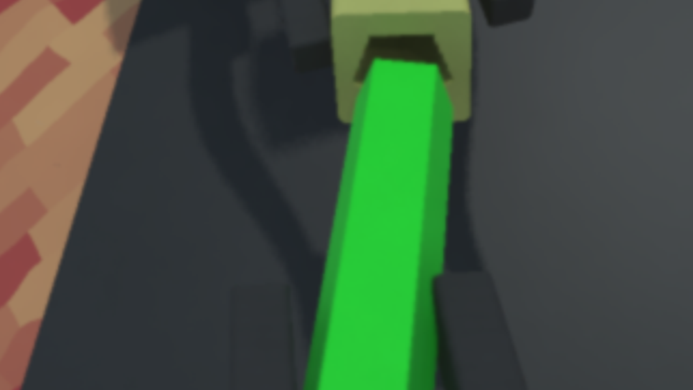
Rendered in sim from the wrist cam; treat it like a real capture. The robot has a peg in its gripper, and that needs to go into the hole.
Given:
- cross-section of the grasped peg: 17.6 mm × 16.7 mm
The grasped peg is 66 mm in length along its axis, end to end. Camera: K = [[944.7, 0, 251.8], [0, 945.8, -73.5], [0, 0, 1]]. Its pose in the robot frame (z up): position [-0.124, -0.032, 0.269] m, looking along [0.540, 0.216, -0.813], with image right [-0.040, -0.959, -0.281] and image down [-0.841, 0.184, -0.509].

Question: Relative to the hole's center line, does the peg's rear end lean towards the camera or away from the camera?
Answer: away
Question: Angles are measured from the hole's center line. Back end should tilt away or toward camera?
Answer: toward
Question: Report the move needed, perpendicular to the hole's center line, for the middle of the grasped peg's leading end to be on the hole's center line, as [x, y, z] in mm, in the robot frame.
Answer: [1.0, -0.1, 2.0]
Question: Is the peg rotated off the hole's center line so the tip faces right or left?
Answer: right
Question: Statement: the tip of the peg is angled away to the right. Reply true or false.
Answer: true
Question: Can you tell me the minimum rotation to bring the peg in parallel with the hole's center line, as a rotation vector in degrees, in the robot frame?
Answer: [4, 3, 7]
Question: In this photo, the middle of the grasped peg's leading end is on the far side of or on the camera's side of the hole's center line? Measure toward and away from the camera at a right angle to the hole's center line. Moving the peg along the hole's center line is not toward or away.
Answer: far side
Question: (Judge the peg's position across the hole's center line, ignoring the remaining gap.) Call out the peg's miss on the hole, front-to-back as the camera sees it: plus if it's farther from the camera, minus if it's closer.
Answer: +2.2 mm
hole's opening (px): [402, 69]
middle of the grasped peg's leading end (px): [404, 92]
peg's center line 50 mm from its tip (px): [372, 347]
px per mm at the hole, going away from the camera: 4.3
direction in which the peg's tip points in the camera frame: [0.22, -0.57, 0.79]
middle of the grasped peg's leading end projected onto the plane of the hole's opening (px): [403, 78]
